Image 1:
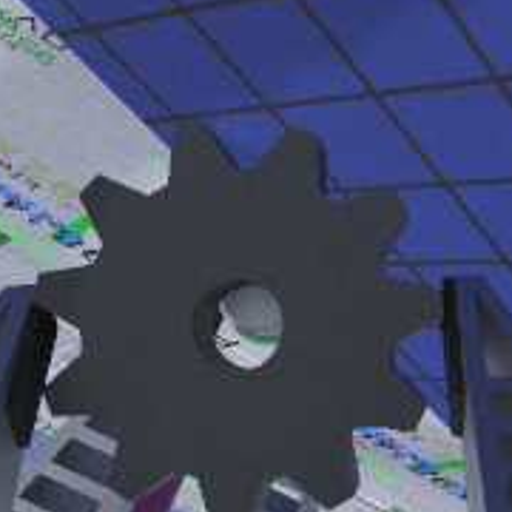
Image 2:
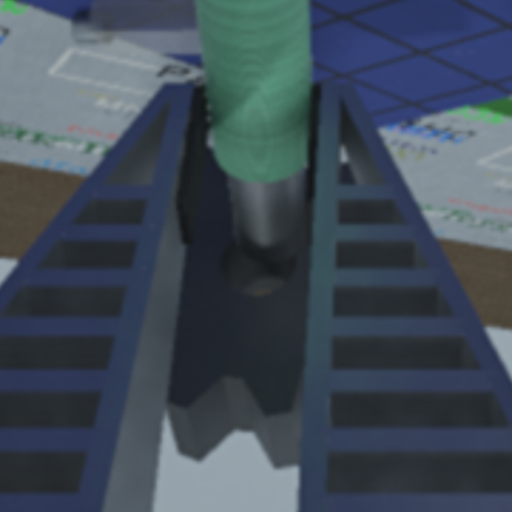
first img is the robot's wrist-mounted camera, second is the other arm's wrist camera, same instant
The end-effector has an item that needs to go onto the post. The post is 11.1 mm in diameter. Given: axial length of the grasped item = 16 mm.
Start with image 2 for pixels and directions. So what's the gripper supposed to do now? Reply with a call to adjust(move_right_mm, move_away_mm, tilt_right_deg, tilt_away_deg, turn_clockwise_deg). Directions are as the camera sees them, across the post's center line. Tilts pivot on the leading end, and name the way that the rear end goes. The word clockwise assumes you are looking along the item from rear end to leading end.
adjust(2.4, 3.8, -2, 1, 0)
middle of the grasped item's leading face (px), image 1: (254, 327)
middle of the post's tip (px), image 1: (255, 295)
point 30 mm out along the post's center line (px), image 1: (230, 284)
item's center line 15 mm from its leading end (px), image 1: (238, 325)
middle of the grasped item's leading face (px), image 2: (257, 263)
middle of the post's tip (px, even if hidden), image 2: (271, 237)
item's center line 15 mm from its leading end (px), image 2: (266, 317)
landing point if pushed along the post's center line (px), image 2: (257, 258)
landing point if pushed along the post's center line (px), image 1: (255, 327)
